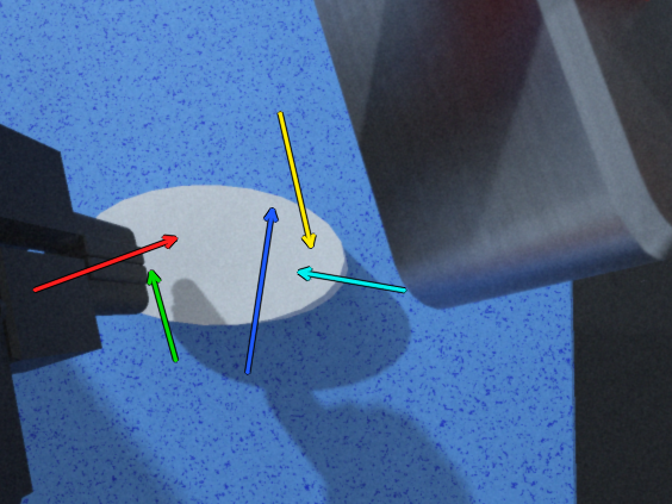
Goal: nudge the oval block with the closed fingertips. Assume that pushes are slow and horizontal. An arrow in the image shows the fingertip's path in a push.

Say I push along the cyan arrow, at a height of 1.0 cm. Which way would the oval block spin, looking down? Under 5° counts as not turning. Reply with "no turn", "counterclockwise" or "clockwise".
no turn
